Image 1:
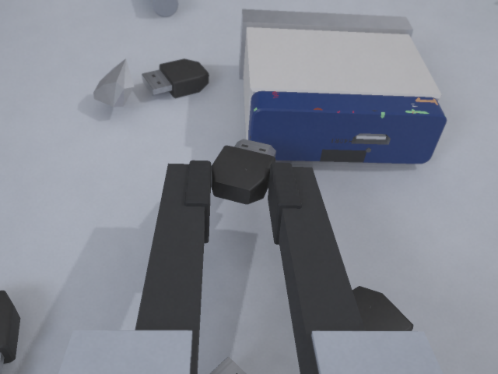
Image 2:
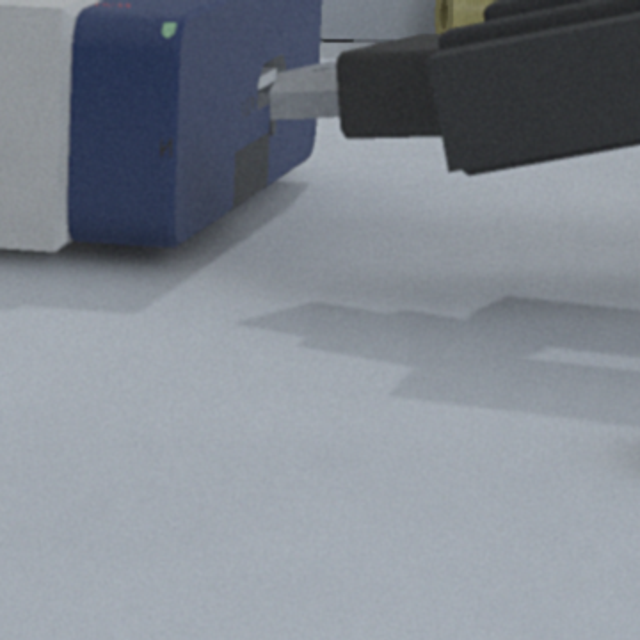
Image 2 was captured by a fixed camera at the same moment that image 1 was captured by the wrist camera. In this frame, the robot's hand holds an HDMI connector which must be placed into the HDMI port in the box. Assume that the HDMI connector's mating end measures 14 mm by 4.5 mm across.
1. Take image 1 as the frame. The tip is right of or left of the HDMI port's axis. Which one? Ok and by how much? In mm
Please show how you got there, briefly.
Tip at (256, 147), HDMI port at (371, 139)
Gap along the axis ≈ 12.9 mm
Pushed straight in, it lands at (255, 124)
Its miss has a component of 111.4 px left
Scale that way ≈ 2.73 px/mm
Offset = 111.4 / 2.73 = 40.8 mm
So: 40.8 mm left
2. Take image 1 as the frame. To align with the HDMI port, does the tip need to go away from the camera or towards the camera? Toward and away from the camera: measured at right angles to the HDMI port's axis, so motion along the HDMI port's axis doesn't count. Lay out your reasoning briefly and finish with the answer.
Image 1: tip at (256, 147), HDMI port at (371, 139)
Image 2: tip at (303, 89), HDMI port at (272, 80)
Let g be the gap along the axis, d the offset away from image 1's camera, and s the offset to the right in image 1
s ≈ -40.8 mm
In image 1 it looks -9.9 mm out along the axis: 0.67 g + 0.73 d + 0.12 s = -9.9
In image 2 it looks 3.2 mm out along the axis: 0.98 g + 0.09 d + 0.19 s = 3.2
Solving: g = 12.9 mm, d = -18.7 mm
So: away
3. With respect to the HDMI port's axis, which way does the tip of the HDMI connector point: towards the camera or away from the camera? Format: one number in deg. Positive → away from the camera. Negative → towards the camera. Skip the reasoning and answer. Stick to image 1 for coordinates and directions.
13
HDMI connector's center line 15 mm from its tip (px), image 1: (243, 170)
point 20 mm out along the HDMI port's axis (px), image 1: (383, 175)
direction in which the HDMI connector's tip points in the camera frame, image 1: [0.29, -0.57, 0.77]
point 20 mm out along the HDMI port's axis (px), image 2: (448, 89)
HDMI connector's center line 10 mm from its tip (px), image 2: (388, 86)
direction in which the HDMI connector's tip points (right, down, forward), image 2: [-0.79, -0.05, 0.62]
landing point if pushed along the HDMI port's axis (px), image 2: (180, 82)
